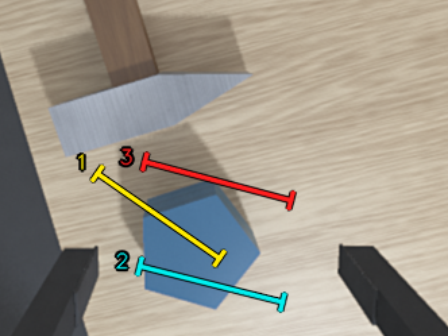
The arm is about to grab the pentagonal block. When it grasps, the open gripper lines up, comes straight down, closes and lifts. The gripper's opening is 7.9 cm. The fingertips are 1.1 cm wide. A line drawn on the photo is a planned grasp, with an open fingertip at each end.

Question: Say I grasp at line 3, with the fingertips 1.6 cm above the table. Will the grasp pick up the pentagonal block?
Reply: No
